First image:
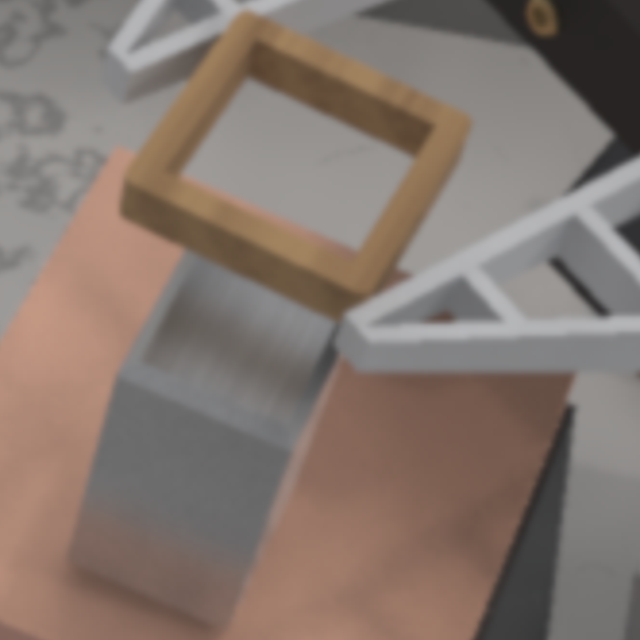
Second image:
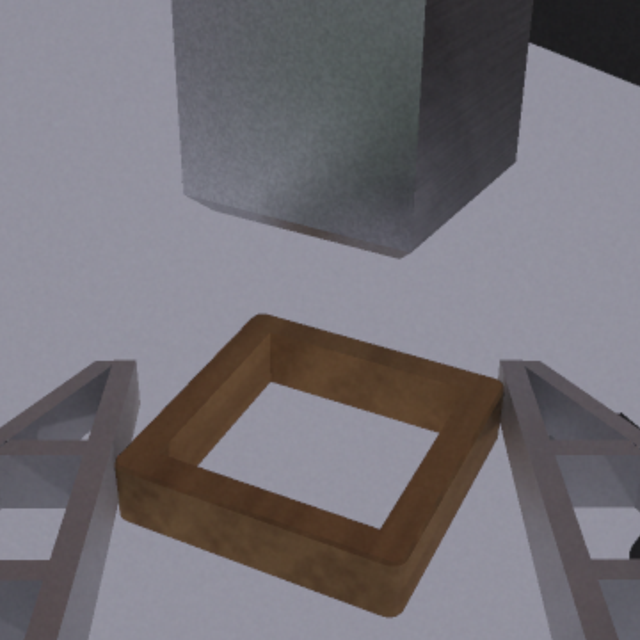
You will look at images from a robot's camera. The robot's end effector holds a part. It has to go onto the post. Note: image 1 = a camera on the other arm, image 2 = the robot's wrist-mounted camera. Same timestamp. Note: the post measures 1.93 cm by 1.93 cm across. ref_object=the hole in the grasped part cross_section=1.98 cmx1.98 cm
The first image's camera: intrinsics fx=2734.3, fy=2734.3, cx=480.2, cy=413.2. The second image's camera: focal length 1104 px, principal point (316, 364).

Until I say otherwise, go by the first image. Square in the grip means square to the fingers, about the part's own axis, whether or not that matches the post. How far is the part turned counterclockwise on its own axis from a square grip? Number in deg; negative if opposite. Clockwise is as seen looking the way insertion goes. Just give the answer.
26

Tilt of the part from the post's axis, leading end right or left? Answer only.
Right

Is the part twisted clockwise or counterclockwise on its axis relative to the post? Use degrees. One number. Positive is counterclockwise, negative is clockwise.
-5

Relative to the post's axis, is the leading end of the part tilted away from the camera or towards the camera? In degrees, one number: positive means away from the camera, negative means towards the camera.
3

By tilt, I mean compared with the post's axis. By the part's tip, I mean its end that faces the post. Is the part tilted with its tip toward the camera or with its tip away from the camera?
It's tilted 3° with its tip away from the camera.

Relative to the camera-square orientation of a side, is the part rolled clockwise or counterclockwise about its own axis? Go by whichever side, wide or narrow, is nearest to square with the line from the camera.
Clockwise

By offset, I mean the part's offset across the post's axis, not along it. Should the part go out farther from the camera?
No

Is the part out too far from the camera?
Yes
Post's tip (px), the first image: (241, 337)
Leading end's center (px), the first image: (293, 185)
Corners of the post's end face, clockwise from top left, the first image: (198, 252), (340, 314), (286, 425), (139, 361)
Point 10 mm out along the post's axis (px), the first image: (261, 277)
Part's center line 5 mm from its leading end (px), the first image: (301, 153)
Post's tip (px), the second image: (354, 196)
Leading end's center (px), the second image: (318, 419)
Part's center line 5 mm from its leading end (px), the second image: (317, 463)
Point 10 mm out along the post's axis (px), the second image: (351, 306)
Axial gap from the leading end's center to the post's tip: 19.1 mm
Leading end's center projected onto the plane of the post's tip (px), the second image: (320, 216)
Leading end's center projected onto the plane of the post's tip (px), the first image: (254, 303)

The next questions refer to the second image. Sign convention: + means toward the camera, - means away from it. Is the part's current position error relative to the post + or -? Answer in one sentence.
The error is +.

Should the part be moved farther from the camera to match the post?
Yes

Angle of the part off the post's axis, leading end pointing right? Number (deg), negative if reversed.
1
